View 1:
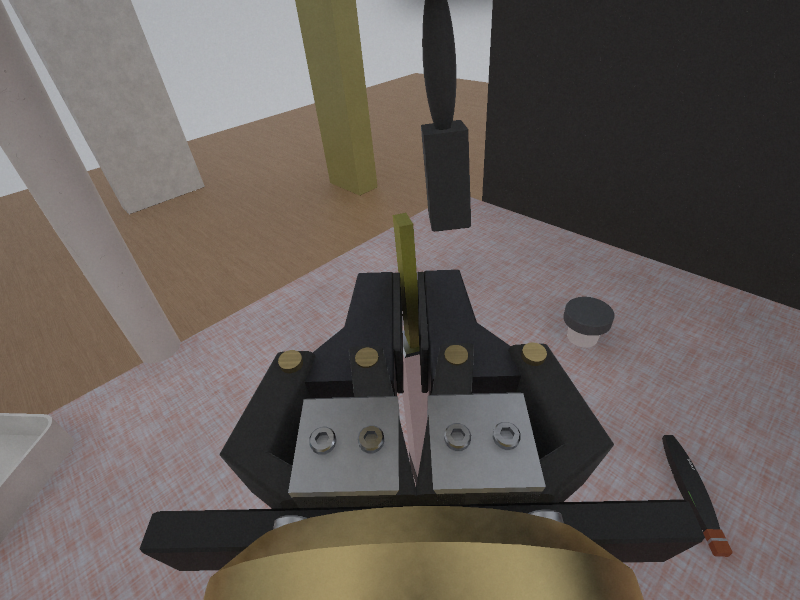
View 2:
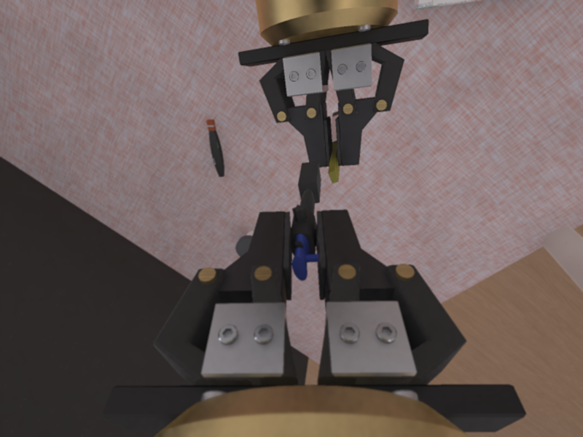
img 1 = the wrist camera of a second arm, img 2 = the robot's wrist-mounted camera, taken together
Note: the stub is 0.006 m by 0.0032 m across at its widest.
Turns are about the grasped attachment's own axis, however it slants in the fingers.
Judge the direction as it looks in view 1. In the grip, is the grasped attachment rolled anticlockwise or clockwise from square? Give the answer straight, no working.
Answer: anticlockwise
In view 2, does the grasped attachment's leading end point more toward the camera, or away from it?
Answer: away
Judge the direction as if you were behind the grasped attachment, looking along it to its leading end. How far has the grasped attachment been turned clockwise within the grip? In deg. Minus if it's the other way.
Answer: -8
